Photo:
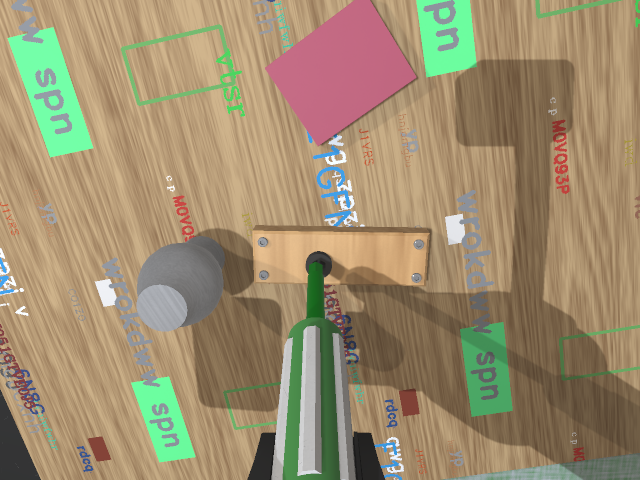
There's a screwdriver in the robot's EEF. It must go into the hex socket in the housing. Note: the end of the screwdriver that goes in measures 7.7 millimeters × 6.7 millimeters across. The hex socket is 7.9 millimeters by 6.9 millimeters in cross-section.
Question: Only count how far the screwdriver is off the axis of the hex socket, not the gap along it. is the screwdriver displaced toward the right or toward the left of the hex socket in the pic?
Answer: toward the left
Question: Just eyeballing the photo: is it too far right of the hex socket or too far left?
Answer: It's too far left.
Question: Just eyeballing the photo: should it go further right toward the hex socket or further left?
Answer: It should go further right.
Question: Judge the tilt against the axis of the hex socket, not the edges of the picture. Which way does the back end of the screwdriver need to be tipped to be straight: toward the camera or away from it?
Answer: The back end needs to be tipped toward the camera.
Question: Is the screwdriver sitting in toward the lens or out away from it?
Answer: in
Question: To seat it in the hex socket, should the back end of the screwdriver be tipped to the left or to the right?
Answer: left
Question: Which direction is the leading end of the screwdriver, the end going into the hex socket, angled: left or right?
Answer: left
